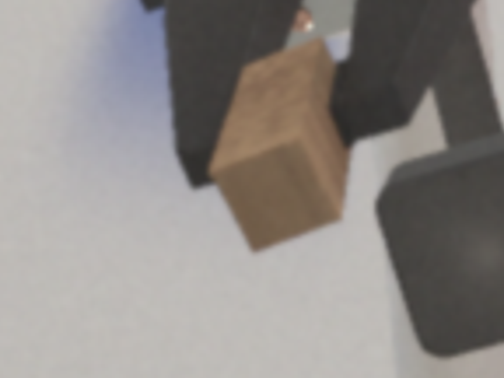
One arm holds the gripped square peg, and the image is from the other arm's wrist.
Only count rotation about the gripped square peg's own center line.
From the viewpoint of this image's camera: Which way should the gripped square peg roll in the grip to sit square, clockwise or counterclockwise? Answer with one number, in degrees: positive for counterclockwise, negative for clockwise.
-5
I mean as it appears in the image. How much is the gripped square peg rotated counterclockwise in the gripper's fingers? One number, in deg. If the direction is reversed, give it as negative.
+5
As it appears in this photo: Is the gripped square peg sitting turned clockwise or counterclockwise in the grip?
counterclockwise
